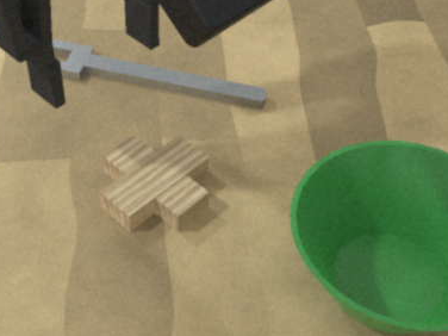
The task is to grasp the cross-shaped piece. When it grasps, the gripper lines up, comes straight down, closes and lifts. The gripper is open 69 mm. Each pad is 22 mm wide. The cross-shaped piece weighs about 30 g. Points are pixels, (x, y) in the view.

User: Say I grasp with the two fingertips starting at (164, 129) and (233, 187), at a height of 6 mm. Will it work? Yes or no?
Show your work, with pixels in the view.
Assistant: Way in: clear.
The fingers overlap it by 10 mm from their tips.
Width at the pads: 27 mm
Once gripped, the pads press on it head-on.
Weight: about 30 g
Center of mass: (155, 181), 33 mm horizontally from the middle of where it's gripped
The pads can hold that.
Answer: Yes
